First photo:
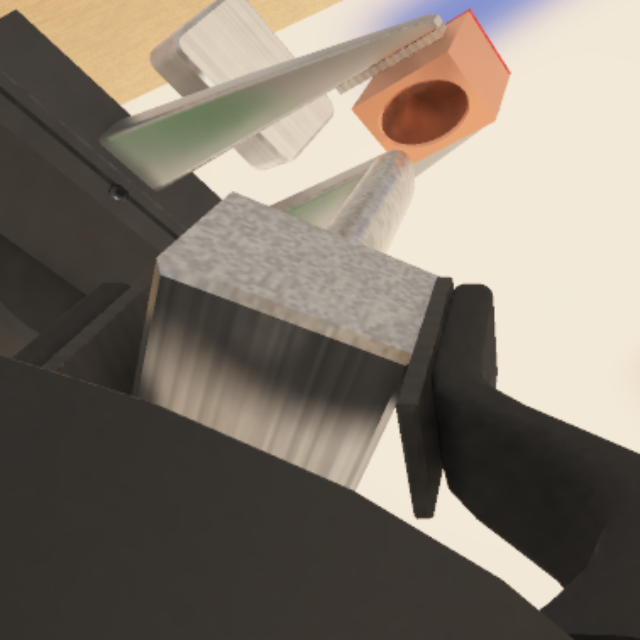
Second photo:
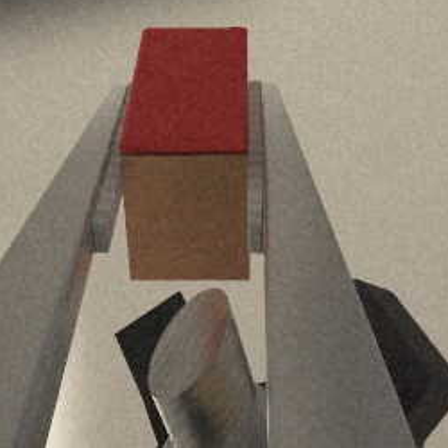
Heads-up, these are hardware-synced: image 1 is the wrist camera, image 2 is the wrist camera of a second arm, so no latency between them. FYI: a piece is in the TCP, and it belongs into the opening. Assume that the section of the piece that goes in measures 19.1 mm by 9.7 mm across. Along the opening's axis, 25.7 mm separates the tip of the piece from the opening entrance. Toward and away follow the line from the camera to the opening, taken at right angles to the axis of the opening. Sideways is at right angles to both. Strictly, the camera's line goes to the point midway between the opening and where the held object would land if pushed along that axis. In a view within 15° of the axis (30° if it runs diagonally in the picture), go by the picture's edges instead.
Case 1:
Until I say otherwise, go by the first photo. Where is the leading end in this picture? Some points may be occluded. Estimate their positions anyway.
(385, 194)

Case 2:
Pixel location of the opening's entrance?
(422, 115)

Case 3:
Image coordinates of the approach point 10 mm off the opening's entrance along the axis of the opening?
(411, 138)

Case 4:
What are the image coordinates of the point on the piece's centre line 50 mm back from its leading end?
(294, 349)

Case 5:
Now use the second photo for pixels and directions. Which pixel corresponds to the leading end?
(189, 341)

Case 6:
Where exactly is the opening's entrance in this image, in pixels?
(195, 206)

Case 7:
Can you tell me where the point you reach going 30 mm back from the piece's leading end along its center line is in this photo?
(221, 428)

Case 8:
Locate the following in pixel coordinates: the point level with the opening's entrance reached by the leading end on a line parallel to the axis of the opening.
(182, 220)

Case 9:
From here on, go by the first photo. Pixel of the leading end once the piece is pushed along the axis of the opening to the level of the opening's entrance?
(419, 127)

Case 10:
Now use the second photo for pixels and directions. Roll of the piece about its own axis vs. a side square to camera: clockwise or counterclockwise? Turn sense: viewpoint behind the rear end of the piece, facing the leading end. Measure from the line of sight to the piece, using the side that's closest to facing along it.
clockwise

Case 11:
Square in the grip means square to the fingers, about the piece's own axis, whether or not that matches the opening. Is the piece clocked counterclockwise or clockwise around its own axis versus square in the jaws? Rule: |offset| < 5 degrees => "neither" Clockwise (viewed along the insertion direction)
clockwise

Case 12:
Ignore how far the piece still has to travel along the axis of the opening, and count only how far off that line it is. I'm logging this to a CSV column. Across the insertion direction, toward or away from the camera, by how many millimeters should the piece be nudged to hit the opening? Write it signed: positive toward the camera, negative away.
-2.4

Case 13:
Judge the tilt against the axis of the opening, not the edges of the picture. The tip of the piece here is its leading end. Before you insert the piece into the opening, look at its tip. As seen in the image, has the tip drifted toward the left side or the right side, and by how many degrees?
The left side, 9.2 degrees

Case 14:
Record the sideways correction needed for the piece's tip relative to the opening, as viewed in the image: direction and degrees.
Right, 9.2°

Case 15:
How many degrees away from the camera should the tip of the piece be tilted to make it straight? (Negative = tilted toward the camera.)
9.9°

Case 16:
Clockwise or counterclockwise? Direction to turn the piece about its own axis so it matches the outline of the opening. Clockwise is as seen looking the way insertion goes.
clockwise
